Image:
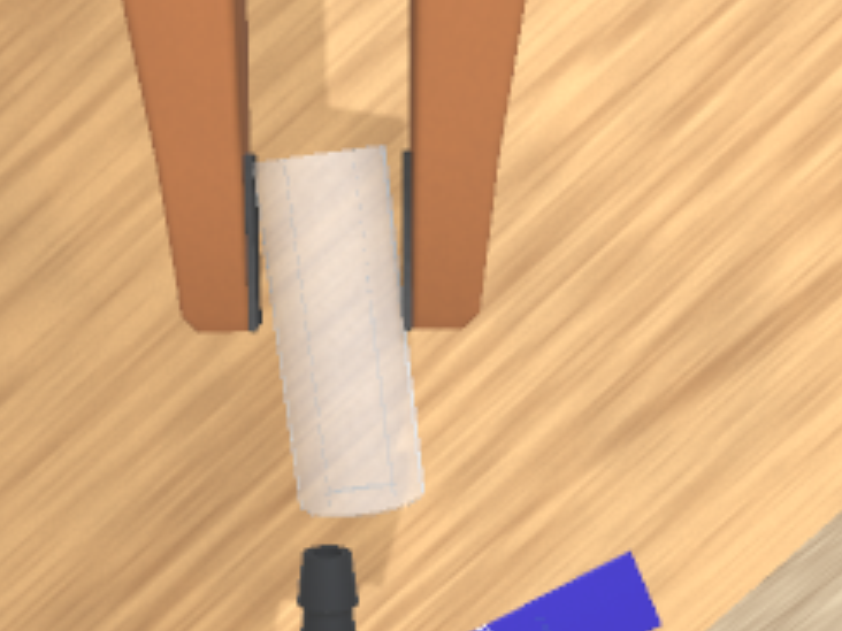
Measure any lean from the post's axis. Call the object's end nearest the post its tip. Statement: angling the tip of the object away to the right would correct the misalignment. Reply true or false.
false
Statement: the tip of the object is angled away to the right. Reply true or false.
true
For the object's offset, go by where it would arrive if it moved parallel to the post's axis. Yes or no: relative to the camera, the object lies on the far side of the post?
Yes
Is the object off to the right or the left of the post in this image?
The right
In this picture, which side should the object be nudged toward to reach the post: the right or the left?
It should be nudged toward the left.
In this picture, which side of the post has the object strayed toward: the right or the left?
It has strayed toward the right.
